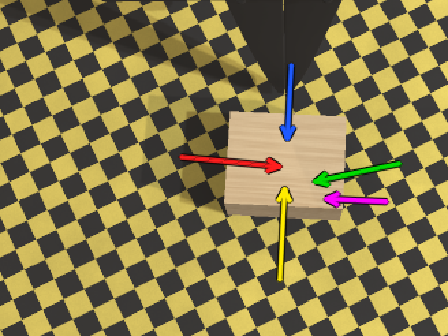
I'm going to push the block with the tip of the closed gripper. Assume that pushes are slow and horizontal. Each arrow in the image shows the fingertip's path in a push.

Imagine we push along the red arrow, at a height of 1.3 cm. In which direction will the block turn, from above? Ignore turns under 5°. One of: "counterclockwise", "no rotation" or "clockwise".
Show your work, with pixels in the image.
The push goes from [181, 157] to [279, 166].
In the image, it goes mostly right.
The center of mass is at [286, 166].
The push's line passes through the center of mass.
Pushing right, through the center of mass, slides it with almost no turn.
Answer: no rotation
